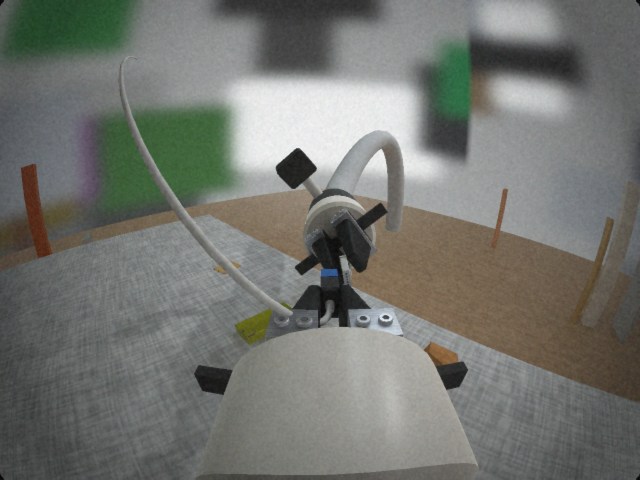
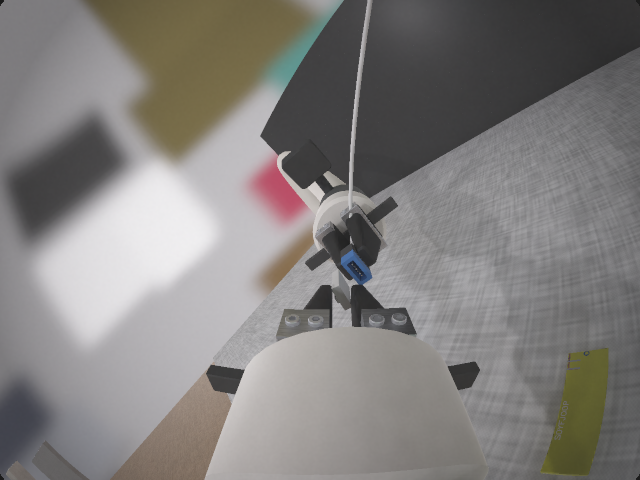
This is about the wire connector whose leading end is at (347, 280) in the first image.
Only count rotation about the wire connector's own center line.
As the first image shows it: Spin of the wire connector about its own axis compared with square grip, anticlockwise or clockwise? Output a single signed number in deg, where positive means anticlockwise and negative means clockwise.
-28
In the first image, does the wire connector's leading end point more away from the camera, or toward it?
Toward
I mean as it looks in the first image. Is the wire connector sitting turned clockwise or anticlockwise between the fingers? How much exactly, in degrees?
28° clockwise
